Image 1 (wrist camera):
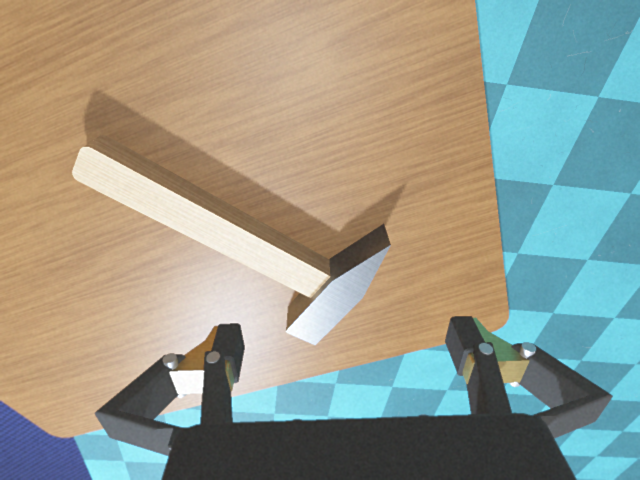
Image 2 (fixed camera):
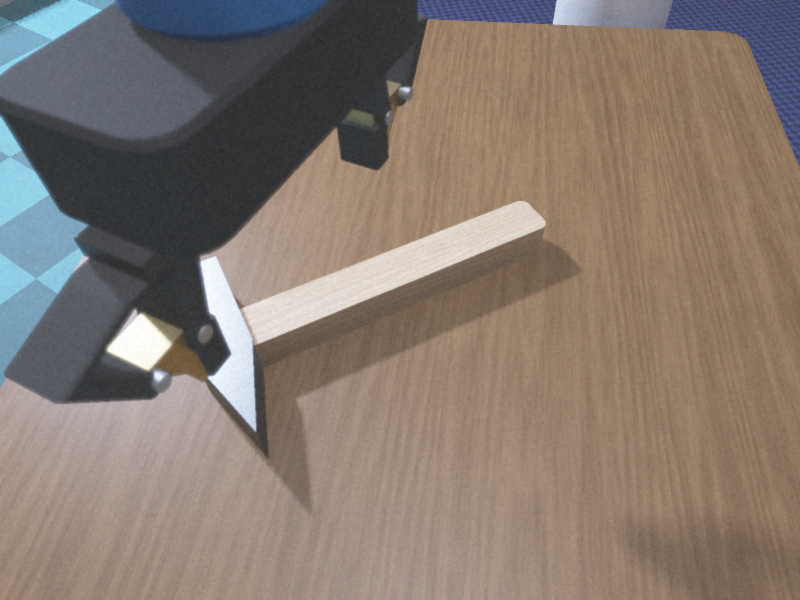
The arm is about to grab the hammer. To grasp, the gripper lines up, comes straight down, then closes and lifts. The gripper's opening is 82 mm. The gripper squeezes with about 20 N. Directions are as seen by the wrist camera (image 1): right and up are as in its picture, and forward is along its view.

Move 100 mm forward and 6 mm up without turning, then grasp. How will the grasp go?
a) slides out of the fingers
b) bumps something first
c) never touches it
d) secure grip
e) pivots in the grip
d

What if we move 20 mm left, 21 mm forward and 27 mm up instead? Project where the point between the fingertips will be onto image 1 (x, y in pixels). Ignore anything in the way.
(299, 261)

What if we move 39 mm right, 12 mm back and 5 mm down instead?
(451, 353)

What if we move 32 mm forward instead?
(340, 315)

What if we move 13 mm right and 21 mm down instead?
(377, 384)

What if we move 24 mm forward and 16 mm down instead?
(341, 352)

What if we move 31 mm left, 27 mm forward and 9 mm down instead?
(275, 336)

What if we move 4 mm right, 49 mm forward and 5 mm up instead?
(347, 300)

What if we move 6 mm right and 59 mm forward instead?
(348, 306)
